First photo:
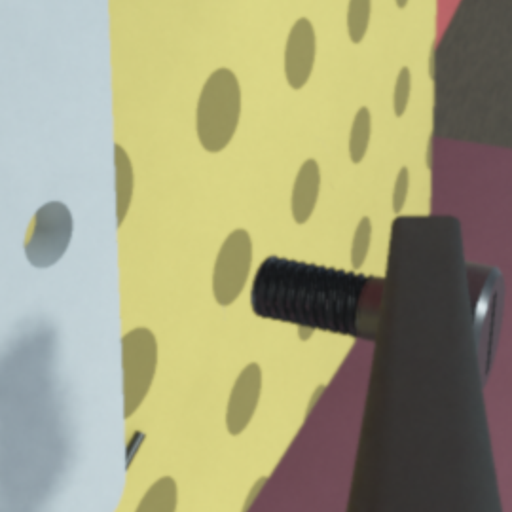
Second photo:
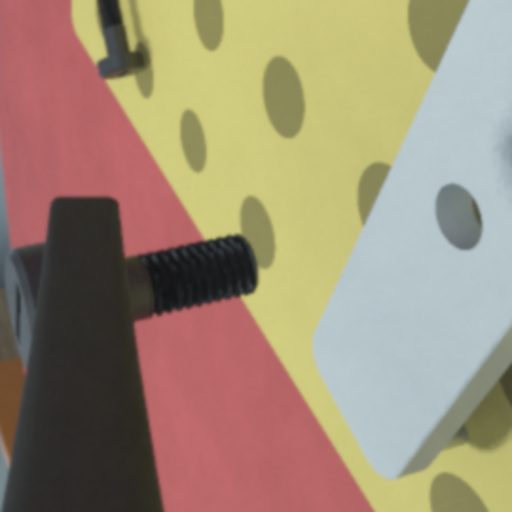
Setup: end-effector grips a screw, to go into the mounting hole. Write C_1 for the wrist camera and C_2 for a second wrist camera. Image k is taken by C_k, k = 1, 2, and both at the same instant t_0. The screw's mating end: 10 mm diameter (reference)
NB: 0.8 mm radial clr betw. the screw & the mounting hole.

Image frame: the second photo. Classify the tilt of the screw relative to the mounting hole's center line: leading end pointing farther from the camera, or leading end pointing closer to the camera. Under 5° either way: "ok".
ok
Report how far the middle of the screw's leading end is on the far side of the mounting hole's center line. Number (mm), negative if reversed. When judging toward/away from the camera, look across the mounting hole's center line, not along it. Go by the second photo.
-0.7
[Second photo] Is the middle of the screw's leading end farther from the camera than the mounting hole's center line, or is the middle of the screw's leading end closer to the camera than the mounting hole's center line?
closer
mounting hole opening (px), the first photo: (49, 234)
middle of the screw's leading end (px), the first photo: (264, 285)
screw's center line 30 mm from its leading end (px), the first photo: (450, 324)
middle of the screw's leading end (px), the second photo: (245, 263)
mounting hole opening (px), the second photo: (457, 216)
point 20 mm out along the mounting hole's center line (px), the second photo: (355, 239)
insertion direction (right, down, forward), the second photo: [0.95, -0.16, 0.27]
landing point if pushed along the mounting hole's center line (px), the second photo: (460, 216)
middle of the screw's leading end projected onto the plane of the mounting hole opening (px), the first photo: (48, 238)
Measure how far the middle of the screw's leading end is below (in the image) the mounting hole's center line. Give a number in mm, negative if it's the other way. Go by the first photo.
+0.7
